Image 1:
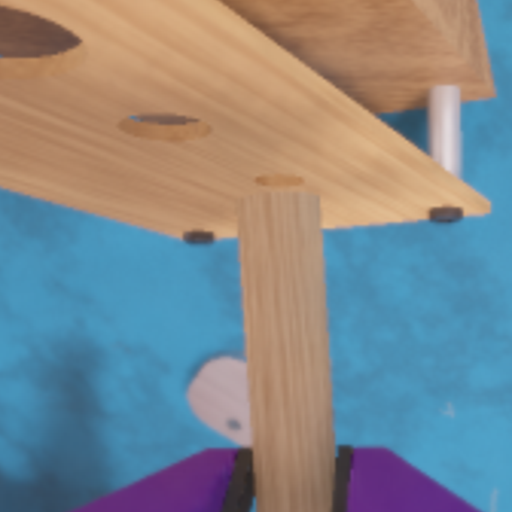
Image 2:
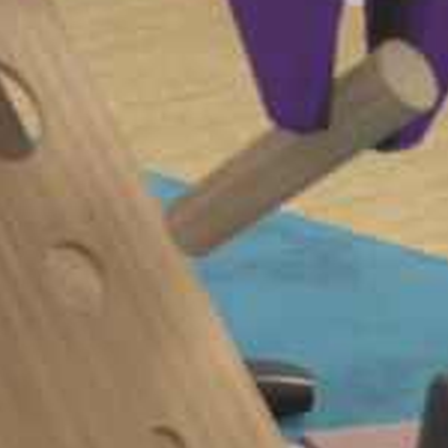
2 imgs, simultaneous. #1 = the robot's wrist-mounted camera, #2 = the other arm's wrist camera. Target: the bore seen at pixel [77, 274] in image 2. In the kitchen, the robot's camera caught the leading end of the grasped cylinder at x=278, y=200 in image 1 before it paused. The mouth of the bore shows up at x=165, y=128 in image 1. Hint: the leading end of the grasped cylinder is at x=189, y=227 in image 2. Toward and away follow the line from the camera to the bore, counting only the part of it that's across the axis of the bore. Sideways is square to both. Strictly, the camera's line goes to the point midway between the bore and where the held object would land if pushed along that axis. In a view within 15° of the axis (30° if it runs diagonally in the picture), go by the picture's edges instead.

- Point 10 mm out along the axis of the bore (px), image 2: x=120, y=237
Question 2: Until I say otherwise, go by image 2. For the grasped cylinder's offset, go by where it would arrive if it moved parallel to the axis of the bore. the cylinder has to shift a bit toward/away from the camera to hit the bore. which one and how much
toward, 12 mm
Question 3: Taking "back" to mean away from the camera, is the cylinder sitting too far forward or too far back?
too far back
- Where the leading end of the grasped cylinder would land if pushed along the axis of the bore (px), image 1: x=277, y=114
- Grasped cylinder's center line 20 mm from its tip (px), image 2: x=296, y=152
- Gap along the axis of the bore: 9 mm
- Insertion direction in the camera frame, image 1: [-0.01, -1.00, -0.01]
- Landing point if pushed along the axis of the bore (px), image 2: x=151, y=259
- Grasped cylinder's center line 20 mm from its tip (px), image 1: x=290, y=396
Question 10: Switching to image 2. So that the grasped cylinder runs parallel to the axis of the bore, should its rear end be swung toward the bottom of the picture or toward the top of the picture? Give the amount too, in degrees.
Up, 3 degrees
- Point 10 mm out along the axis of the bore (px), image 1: x=166, y=222
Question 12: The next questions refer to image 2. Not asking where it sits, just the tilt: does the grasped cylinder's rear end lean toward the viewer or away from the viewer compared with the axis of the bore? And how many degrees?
Away, 1 degree
